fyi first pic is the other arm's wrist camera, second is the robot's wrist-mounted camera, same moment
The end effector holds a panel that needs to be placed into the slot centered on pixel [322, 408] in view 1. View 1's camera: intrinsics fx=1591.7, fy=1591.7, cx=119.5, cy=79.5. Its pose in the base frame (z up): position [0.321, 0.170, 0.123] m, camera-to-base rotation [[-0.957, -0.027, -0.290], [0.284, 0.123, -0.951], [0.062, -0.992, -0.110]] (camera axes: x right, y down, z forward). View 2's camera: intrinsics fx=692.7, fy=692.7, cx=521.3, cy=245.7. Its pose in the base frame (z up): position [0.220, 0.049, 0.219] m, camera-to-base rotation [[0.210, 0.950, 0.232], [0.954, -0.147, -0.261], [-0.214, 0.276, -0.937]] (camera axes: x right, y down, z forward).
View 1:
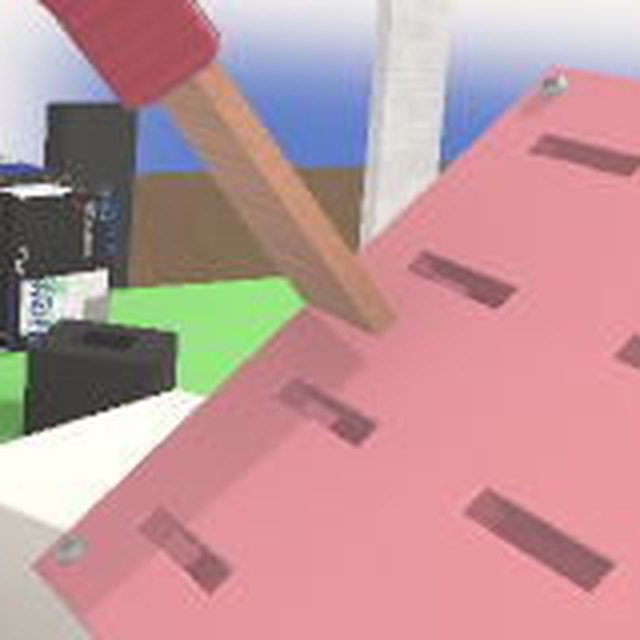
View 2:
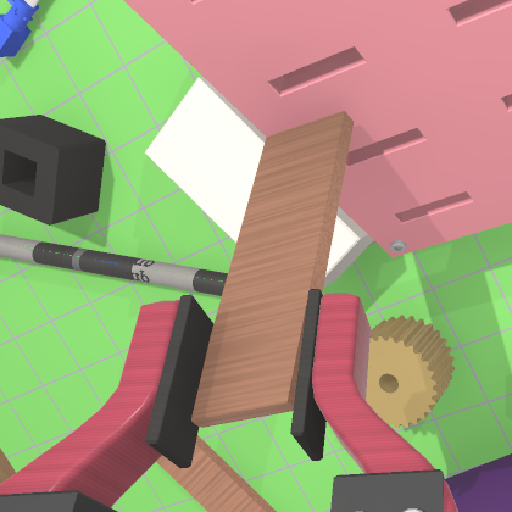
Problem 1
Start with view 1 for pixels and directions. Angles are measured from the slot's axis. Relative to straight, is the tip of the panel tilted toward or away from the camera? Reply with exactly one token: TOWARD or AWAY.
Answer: TOWARD

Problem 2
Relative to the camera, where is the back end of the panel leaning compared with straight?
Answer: Away from the camera

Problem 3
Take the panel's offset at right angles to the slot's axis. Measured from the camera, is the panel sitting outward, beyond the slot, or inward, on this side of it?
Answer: Outward

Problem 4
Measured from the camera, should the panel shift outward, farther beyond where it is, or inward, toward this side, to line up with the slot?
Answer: Inward

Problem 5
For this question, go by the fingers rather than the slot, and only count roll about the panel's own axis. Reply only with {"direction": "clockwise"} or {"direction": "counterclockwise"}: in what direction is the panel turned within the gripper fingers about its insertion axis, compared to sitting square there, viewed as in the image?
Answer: {"direction": "counterclockwise"}

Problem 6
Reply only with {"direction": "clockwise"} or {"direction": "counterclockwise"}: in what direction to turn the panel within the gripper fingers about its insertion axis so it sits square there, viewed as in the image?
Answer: {"direction": "clockwise"}

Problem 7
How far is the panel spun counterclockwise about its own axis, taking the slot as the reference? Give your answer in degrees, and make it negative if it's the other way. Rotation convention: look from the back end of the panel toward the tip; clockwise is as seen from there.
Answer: -0.4

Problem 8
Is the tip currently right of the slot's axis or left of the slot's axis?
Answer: Right
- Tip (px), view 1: x=348, y=310
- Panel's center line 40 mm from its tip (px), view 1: x=200, y=101
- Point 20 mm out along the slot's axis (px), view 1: x=247, y=306
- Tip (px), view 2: x=309, y=128
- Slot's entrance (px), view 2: x=381, y=148
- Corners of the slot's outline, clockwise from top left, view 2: x=338, y=156, x=416, y=128, x=425, y=139, x=348, y=166
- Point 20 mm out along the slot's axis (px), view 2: x=375, y=209
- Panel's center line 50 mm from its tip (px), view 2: x=267, y=309
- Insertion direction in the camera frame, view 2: [-0.05, -0.81, 0.58]
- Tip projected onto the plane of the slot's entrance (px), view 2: x=310, y=124
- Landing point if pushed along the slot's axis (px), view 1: x=353, y=317

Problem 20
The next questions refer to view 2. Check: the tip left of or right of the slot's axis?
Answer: Left

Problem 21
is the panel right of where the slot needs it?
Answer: no

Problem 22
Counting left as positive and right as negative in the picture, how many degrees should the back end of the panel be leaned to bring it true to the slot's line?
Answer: -2.3°

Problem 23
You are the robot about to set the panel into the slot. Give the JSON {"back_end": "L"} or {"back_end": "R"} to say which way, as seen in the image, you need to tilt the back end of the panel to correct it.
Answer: {"back_end": "R"}

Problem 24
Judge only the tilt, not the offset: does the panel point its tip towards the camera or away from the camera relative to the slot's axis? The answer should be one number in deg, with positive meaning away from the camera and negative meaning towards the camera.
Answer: -1.1

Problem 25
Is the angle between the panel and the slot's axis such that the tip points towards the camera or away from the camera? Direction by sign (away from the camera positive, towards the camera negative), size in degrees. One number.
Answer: -1.1
